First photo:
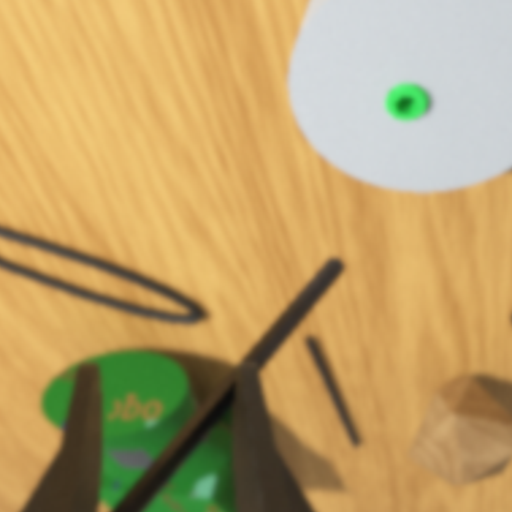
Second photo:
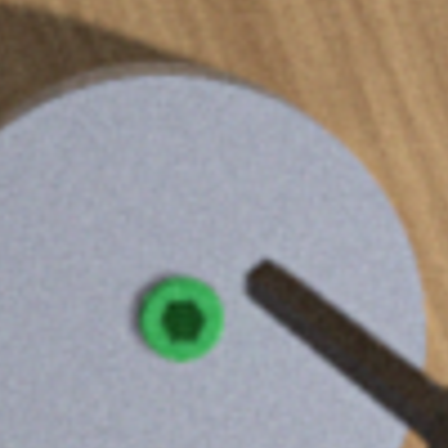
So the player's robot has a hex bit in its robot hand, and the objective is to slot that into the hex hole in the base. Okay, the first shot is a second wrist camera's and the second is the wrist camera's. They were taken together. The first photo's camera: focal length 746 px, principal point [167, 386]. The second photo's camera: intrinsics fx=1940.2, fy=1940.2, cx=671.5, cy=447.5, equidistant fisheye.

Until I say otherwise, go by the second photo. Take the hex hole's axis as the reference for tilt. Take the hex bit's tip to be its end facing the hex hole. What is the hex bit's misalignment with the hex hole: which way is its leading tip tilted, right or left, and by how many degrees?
Left, 19 degrees

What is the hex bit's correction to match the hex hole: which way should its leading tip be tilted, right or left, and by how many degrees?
Right, 19 degrees
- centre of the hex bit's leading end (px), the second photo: [263, 280]

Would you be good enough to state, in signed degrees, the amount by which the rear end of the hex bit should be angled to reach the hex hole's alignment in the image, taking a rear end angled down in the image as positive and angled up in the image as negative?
-10°

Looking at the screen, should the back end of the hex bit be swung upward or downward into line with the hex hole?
upward
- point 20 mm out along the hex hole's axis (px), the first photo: [387, 194]
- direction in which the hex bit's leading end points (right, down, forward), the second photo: [-0.58, -0.39, 0.72]

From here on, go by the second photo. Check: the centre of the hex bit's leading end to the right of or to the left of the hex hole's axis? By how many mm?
4.4 mm right
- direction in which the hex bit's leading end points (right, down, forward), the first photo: [0.58, -0.62, 0.53]
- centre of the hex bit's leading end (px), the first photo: [336, 264]
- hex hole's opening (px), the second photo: [182, 321]
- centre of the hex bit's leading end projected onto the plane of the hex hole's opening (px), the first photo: [367, 139]
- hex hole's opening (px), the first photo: [406, 105]
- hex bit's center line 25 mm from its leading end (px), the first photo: [255, 360]
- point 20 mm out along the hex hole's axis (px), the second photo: [196, 379]

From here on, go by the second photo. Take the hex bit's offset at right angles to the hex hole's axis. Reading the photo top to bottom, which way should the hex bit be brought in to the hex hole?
Toward the bottom

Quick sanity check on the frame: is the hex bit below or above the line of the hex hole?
Above
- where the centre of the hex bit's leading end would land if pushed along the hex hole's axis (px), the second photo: [231, 214]

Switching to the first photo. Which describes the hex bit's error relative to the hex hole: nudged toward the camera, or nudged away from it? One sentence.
It's nudged away from the camera.

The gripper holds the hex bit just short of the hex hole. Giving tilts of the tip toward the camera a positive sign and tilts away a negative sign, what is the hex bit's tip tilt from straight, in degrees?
-12°

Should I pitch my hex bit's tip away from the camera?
No.
